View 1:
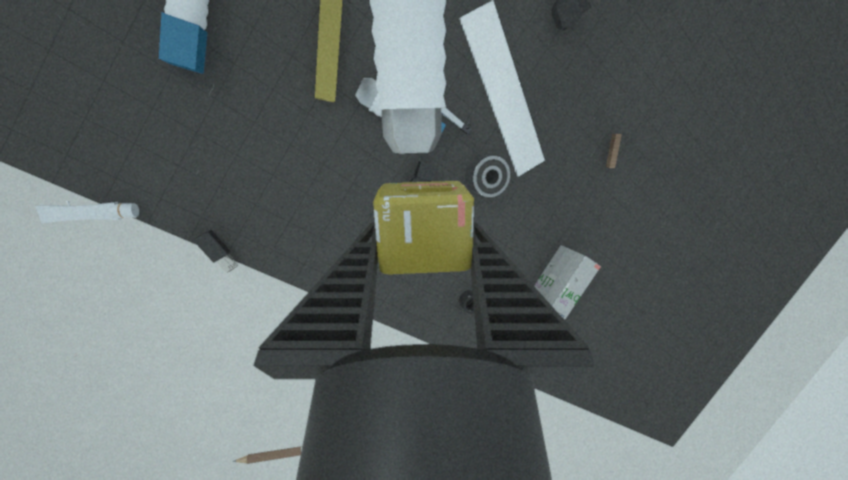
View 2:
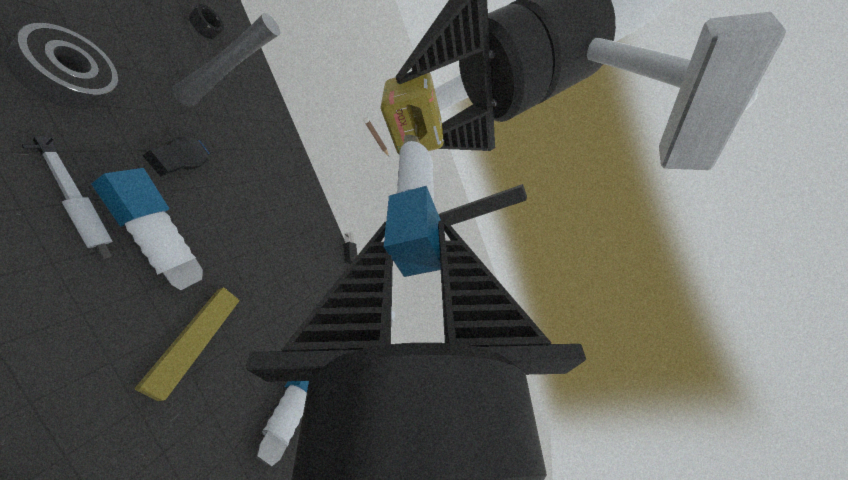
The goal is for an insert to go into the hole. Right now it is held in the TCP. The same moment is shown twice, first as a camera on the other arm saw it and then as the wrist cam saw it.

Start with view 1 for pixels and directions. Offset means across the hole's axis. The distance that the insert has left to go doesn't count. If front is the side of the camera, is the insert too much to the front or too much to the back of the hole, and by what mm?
Too much to the back, 2.3 mm.
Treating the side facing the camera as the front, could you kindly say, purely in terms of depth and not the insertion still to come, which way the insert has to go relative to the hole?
Toward the front
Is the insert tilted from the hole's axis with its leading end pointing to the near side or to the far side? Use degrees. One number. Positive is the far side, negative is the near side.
0.0
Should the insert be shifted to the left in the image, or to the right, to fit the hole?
It should be shifted to the right.
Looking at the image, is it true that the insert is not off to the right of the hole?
Yes
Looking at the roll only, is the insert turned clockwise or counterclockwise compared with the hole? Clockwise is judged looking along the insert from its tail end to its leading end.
Counterclockwise
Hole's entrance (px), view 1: (429, 190)
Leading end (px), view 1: (413, 152)
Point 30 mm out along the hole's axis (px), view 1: (428, 116)
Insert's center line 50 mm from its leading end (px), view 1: (408, 11)
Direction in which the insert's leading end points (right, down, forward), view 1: [0.03, 0.93, 0.37]
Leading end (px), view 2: (416, 145)
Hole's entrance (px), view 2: (417, 122)
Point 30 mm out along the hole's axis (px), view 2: (417, 148)
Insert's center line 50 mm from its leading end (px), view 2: (415, 198)
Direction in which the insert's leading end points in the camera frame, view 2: [-0.01, -0.75, 0.66]
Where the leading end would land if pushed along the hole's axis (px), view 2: (416, 132)
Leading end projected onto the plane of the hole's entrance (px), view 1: (415, 189)
